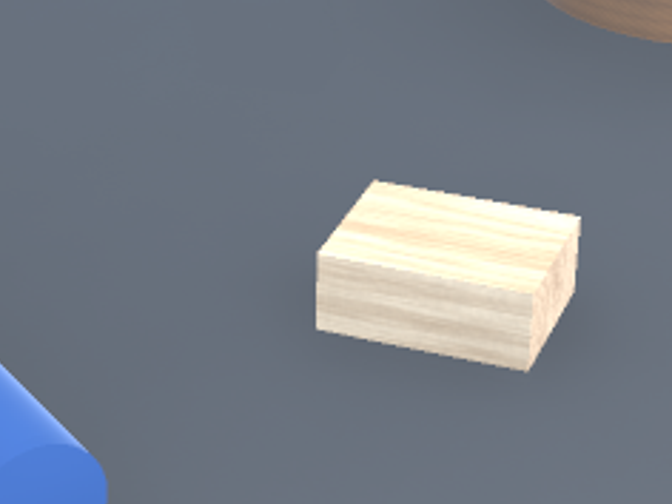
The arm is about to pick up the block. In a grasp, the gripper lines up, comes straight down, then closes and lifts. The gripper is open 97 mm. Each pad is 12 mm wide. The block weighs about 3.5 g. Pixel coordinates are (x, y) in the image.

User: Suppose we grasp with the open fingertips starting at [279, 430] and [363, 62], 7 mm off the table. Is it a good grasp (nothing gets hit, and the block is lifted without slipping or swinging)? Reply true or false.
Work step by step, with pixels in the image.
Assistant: Way in: clear.
The fingers overlap it by 3 mm from their tips.
They meet a corner or a slope.
That's too steep for friction to hold.
Answer: false
